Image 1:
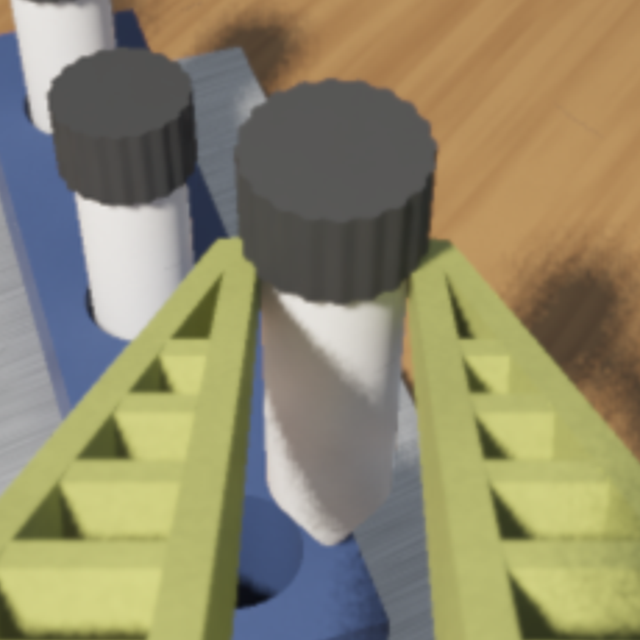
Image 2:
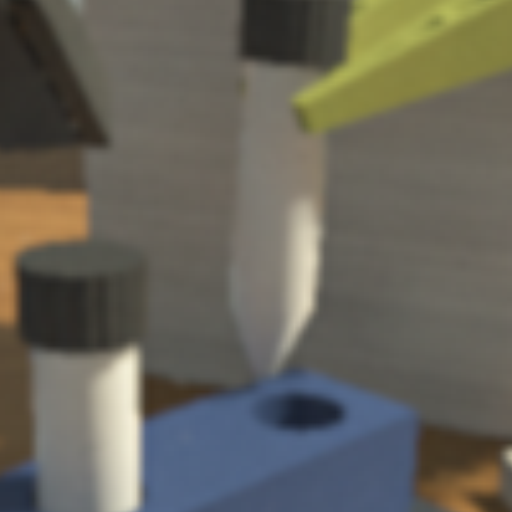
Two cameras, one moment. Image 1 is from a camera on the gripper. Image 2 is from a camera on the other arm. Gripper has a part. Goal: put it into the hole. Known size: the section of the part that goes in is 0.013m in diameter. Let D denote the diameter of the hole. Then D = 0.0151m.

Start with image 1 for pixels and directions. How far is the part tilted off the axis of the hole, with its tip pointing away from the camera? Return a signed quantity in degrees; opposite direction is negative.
+4

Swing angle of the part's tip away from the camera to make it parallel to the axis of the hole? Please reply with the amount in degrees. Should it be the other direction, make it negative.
-4
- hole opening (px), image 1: (234, 550)
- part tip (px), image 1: (329, 532)
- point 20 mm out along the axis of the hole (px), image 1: (225, 434)
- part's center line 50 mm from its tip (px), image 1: (334, 217)
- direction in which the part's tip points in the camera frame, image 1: [-0.01, 0.63, 0.77]
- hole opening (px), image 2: (297, 411)
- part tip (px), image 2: (264, 373)
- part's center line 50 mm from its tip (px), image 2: (292, 49)
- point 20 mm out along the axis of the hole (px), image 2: (302, 286)
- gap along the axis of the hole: 2.6 mm
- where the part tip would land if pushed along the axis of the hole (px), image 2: (263, 388)
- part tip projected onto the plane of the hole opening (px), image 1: (329, 546)
